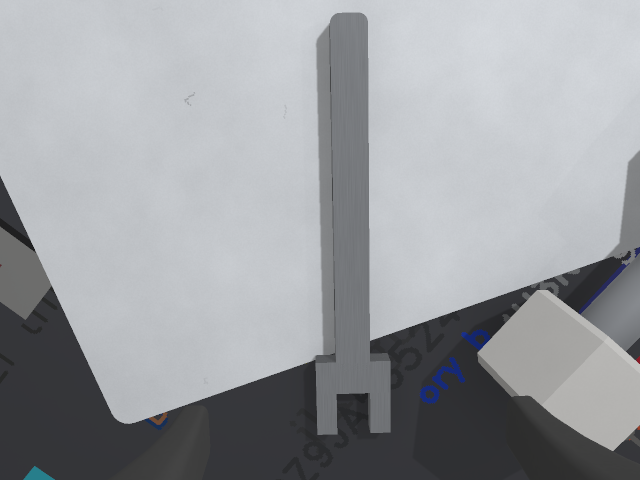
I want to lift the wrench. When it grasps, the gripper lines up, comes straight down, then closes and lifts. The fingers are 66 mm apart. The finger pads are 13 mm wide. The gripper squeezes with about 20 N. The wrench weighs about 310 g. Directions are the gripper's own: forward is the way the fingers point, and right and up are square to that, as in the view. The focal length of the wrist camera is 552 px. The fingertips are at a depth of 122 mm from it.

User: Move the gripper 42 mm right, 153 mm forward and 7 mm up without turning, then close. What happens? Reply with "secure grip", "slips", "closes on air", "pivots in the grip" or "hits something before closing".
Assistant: hits something before closing

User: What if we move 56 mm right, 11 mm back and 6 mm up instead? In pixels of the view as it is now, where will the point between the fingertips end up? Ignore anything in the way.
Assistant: (638, 414)
